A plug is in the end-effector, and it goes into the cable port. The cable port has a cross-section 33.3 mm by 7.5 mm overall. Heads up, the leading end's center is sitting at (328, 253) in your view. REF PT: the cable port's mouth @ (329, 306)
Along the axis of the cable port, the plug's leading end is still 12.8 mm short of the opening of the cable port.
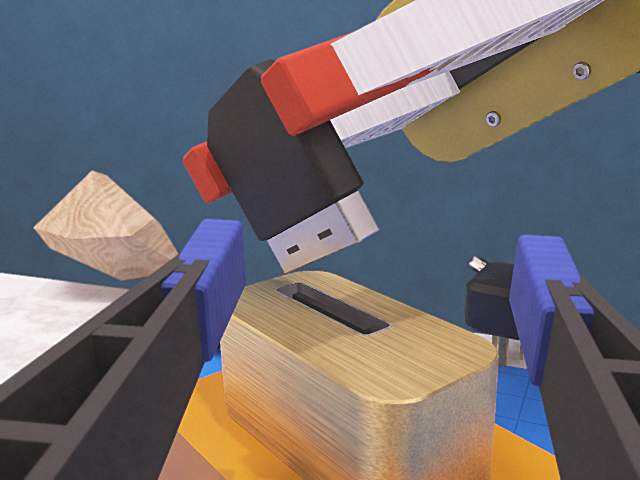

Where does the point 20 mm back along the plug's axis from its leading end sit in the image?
(285, 174)
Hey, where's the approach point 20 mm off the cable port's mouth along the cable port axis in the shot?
(327, 222)
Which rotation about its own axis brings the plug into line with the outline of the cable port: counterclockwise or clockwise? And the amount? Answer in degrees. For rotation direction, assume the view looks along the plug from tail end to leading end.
clockwise, 1 deg
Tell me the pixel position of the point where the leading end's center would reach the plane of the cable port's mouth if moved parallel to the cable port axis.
(330, 306)
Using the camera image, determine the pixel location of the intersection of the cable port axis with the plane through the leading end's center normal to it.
(328, 253)
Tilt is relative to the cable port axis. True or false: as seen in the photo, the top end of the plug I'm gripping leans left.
True
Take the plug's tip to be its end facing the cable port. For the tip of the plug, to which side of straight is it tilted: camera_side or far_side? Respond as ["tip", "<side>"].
["tip", "camera_side"]
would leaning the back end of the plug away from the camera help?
no
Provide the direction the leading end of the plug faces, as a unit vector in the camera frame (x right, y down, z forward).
[0.48, 0.88, 0.04]
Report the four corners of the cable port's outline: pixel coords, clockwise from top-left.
(274, 289), (299, 282), (391, 325), (365, 335)
